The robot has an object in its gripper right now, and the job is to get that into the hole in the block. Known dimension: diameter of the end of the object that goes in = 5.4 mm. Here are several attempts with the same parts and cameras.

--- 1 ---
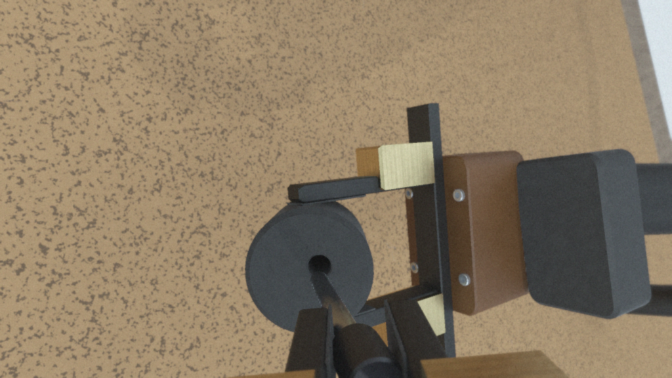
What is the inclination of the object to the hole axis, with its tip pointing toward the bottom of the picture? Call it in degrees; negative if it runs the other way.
1.0
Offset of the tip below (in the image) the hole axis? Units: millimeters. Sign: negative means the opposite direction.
2.6
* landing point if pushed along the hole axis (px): (319, 274)
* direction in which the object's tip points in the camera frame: [-0.17, -0.05, 0.98]

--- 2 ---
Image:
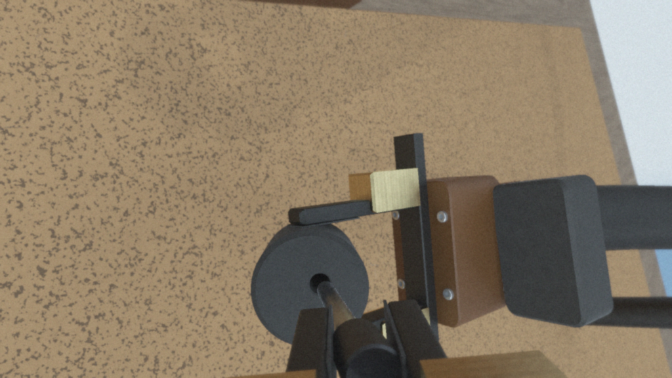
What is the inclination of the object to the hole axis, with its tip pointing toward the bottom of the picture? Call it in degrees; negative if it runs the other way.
3.2
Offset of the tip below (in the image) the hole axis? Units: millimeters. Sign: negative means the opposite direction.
-2.8
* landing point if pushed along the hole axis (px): (323, 275)
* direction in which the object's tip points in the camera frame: [-0.13, 0.03, 0.99]
